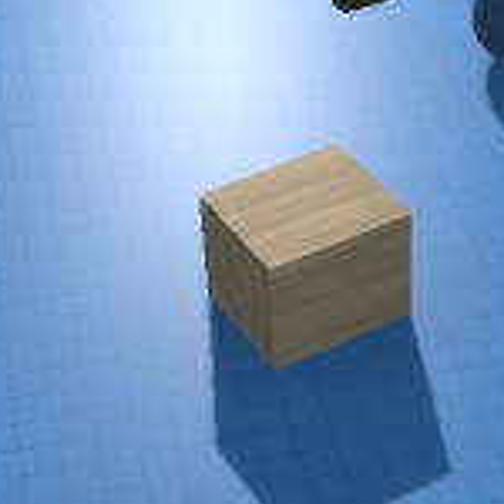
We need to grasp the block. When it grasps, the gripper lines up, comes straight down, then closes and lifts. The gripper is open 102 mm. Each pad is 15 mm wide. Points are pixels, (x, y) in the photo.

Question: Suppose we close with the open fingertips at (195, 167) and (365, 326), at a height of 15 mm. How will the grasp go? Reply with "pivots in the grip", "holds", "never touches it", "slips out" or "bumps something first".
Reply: holds
